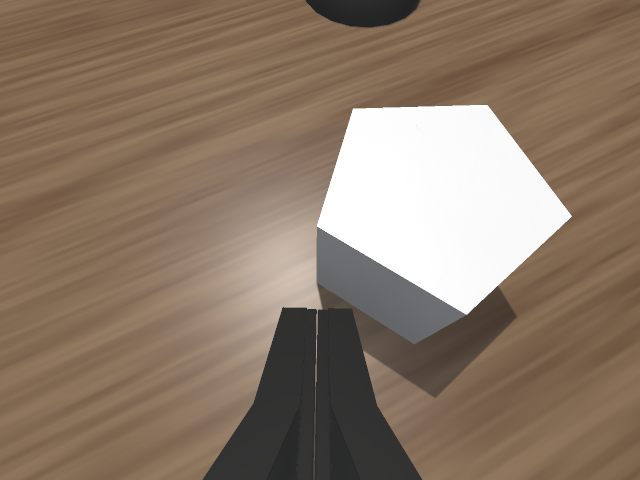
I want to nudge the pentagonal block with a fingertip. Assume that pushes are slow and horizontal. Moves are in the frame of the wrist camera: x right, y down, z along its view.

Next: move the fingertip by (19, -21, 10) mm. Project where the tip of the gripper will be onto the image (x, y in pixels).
(390, 250)

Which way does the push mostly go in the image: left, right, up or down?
up

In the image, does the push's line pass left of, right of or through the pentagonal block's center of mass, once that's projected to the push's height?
Through it

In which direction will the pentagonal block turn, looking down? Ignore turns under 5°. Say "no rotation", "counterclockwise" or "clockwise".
no rotation

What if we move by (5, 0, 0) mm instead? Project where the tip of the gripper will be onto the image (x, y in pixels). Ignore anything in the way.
(337, 346)
